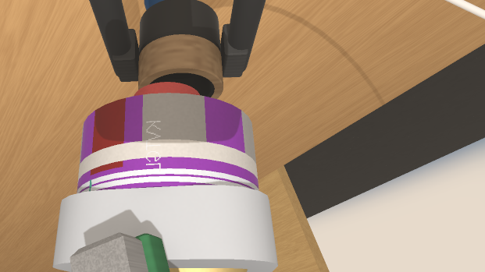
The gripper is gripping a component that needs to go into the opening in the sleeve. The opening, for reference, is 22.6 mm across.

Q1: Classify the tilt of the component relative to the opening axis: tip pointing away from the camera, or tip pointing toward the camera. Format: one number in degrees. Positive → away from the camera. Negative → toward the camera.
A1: 0.0
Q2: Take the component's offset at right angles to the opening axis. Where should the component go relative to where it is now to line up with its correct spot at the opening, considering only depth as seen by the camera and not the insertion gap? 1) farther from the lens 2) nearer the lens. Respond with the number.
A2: 1
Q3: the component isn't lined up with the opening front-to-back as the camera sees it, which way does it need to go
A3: back, away from the camera
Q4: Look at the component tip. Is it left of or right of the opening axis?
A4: Left
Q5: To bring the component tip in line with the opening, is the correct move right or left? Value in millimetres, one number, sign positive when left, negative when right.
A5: -5
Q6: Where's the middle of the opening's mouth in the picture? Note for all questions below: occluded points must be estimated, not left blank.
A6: (180, 91)
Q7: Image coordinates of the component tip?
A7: (166, 99)
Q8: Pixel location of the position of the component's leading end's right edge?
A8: (200, 98)
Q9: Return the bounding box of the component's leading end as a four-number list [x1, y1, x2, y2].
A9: [133, 81, 200, 114]
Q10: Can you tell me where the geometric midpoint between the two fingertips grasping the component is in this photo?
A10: (180, 261)
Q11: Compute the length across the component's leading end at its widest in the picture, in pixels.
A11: 67
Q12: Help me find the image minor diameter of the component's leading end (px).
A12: 33
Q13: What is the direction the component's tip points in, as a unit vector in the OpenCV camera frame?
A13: [0.00, -0.92, 0.40]
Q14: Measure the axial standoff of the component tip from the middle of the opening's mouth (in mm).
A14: 11
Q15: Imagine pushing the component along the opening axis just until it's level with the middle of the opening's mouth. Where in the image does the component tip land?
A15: (166, 69)
